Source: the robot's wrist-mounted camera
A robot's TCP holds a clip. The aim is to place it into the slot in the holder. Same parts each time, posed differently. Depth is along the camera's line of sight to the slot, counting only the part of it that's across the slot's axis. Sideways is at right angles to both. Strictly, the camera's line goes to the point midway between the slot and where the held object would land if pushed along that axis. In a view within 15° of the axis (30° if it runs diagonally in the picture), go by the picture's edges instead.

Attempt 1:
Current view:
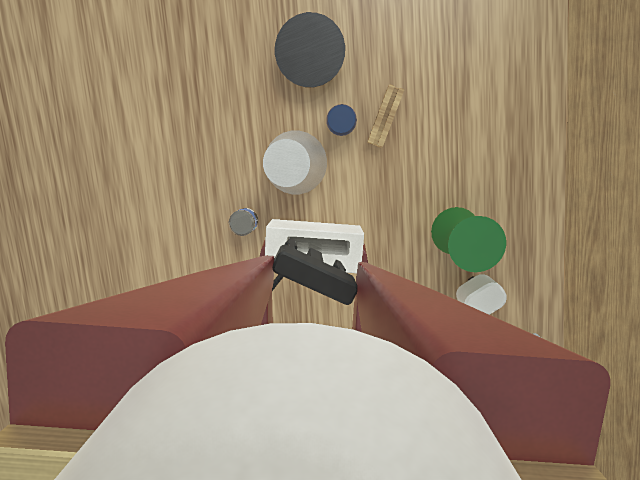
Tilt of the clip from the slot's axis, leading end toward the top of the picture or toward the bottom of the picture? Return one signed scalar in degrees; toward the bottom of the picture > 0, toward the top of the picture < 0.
0
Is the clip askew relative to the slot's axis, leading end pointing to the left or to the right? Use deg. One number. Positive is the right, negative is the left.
-3
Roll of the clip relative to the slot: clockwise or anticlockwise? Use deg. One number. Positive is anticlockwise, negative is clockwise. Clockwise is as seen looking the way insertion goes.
-22
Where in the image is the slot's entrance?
(318, 245)
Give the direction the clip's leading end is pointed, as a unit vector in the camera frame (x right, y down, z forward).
[-0.04, -0.18, 0.98]

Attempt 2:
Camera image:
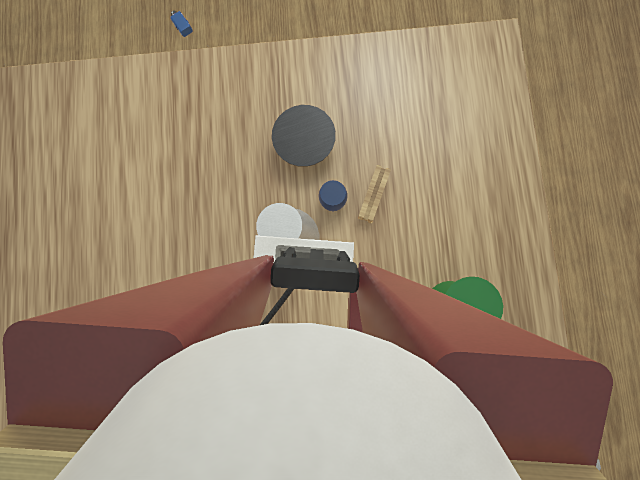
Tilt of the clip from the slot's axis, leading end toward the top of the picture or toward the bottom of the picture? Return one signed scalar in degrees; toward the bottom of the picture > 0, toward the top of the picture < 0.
-18
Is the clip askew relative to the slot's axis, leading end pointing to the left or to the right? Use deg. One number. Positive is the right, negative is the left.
+1
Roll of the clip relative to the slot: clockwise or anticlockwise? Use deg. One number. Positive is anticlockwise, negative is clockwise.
0
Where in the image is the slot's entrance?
(307, 254)
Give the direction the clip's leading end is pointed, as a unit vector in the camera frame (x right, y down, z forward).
[0.01, -0.18, 0.98]

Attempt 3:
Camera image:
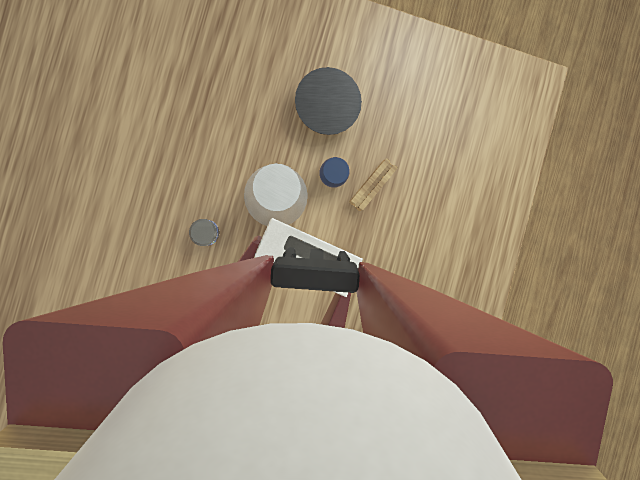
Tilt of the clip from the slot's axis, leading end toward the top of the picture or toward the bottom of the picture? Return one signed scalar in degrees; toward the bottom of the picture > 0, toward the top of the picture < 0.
-9
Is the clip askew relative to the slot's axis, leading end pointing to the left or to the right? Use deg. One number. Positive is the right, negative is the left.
+9
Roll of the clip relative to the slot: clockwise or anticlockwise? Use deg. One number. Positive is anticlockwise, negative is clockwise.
+21
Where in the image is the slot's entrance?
(315, 255)
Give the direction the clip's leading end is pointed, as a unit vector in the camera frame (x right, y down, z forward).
[0.01, -0.18, 0.98]

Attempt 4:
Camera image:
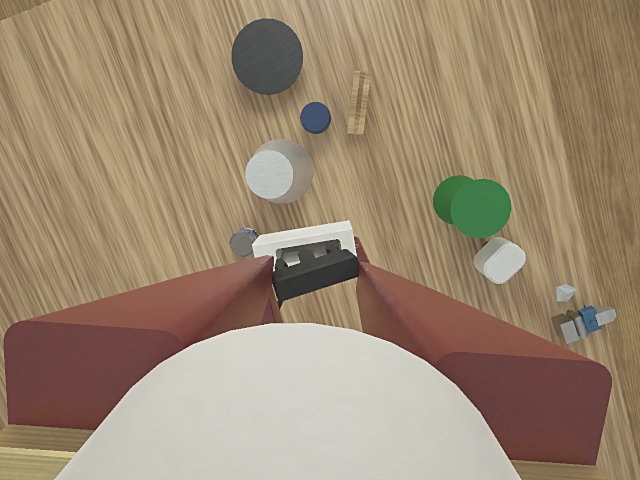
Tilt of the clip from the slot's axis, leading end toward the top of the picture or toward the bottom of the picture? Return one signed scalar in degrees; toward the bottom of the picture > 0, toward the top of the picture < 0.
+1
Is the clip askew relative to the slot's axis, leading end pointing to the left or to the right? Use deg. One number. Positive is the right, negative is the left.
-9
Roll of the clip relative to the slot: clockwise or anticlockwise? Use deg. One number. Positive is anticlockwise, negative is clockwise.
+6
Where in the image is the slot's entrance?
(308, 251)
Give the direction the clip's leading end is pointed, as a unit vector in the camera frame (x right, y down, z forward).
[-0.15, -0.16, 0.98]

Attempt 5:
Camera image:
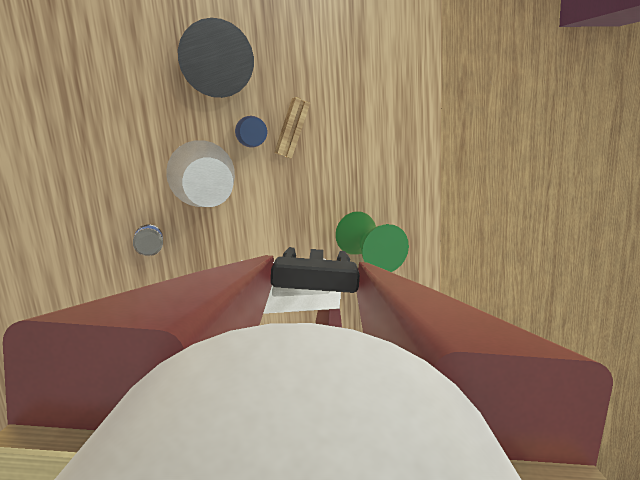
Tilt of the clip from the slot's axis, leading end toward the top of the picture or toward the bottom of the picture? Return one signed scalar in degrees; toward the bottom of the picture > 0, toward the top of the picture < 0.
+4
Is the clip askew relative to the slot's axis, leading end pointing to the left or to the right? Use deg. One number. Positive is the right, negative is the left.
+21
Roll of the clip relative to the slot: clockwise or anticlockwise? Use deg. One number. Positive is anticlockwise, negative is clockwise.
0
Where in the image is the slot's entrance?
(302, 288)
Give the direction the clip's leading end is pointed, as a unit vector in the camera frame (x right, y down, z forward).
[0.01, -0.18, 0.98]

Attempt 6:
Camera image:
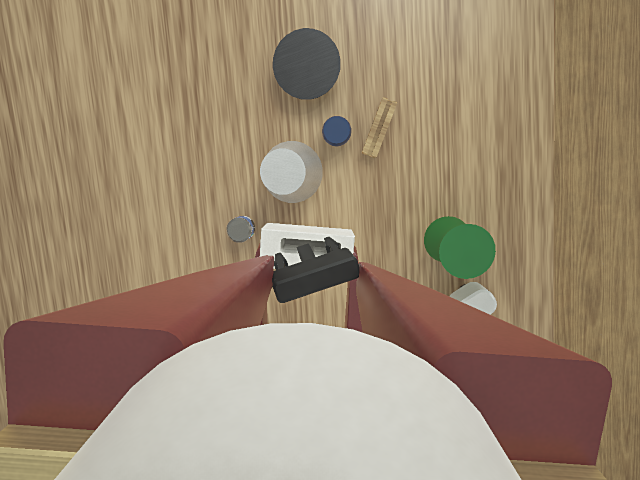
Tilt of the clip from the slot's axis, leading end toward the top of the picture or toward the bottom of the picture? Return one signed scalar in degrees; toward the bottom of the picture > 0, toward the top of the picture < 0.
-6
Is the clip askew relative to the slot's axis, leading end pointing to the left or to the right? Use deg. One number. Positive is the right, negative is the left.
-9
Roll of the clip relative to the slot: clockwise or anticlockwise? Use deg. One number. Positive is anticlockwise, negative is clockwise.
+21
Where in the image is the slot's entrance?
(310, 247)
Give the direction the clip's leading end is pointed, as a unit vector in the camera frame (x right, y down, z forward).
[-0.16, -0.25, 0.96]

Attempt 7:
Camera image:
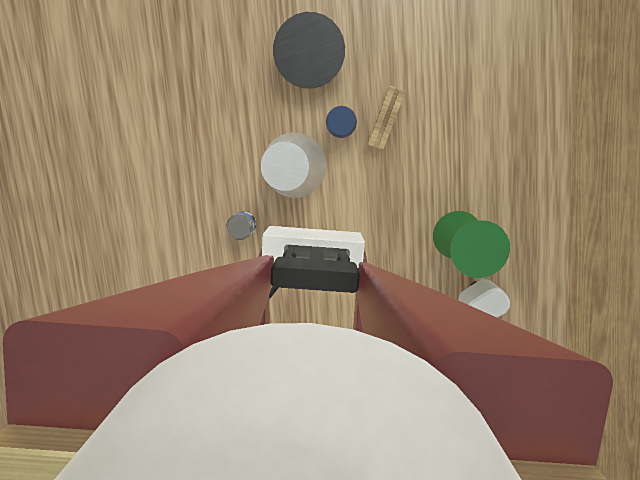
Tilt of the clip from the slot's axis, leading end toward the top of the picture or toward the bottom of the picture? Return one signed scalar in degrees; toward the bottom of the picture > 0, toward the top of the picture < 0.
0
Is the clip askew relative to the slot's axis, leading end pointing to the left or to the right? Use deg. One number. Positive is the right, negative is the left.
0
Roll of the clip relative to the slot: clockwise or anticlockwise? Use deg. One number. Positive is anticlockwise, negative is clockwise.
0
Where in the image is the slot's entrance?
(316, 254)
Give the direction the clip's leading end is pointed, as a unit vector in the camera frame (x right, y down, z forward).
[0.01, -0.18, 0.98]

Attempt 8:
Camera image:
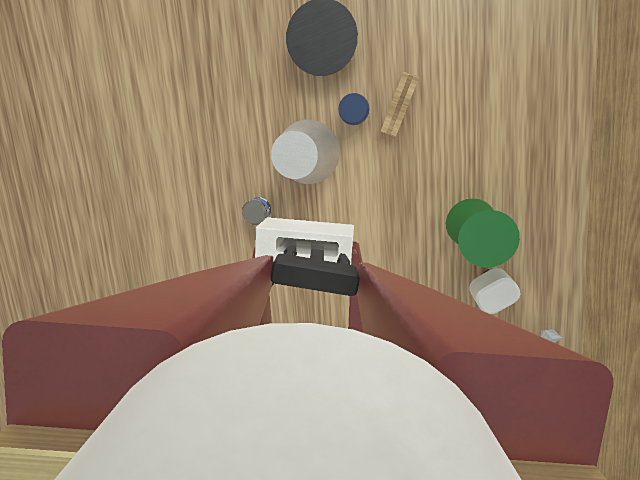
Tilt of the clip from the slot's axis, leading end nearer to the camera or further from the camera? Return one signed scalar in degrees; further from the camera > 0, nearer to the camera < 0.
+4
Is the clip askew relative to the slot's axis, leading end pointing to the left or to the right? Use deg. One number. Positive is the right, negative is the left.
-3
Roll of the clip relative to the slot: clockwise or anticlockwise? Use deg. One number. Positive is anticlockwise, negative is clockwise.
-5
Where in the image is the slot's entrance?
(307, 246)
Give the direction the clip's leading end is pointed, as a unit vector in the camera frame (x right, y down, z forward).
[0.01, -0.18, 0.98]
